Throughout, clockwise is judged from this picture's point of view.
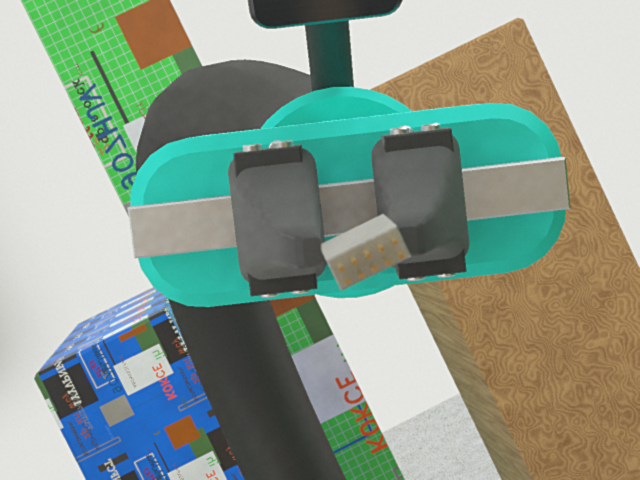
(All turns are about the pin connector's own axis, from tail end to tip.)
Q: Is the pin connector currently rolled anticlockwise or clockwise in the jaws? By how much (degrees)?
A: anticlockwise, 19.3 degrees
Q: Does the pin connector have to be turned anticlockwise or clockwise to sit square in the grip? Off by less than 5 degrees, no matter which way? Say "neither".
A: clockwise
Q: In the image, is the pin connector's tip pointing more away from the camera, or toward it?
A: toward
